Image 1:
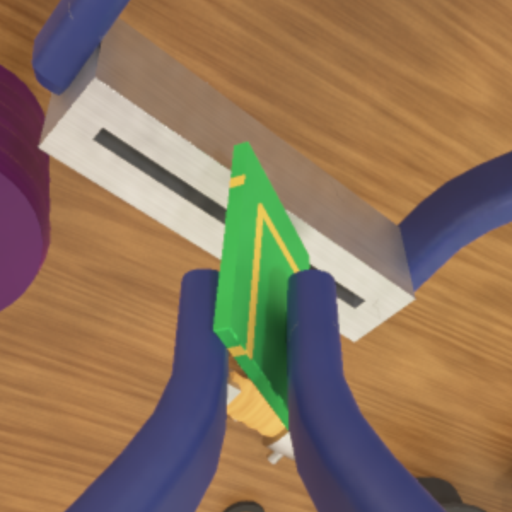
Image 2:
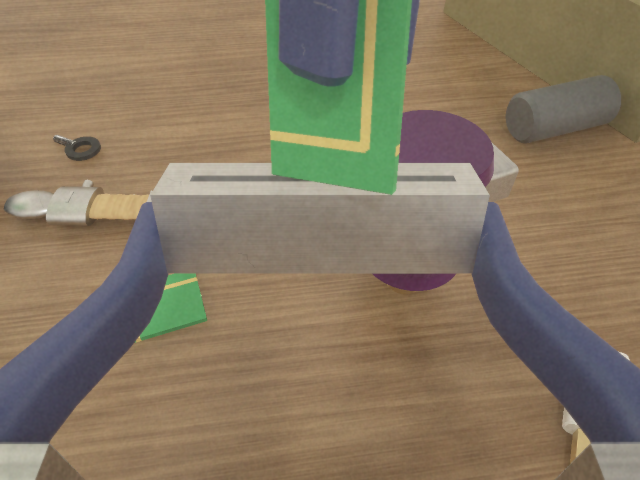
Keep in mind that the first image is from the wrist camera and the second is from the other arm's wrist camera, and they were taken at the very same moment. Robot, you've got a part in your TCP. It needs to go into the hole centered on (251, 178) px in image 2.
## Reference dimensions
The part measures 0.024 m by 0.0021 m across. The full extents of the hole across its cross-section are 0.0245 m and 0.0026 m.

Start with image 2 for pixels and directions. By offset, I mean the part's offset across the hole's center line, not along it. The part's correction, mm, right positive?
-15 mm
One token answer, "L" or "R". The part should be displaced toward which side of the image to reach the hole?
L
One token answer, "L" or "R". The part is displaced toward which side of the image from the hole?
R
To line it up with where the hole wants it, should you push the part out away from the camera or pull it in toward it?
Push out
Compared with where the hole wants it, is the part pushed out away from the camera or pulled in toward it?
Pulled in
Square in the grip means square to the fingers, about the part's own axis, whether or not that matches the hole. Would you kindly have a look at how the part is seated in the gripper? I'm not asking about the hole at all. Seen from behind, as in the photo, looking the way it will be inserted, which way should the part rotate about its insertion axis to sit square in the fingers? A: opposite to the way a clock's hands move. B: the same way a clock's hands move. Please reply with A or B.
B
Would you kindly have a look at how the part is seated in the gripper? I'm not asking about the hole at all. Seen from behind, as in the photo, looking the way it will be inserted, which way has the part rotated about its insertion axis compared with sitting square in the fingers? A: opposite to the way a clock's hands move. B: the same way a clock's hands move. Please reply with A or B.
A
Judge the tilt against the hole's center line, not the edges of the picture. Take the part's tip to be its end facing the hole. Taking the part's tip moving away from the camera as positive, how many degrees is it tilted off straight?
-7.1°
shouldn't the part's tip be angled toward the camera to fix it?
no
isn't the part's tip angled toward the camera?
yes
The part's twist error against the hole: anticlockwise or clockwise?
The twist error is clockwise.
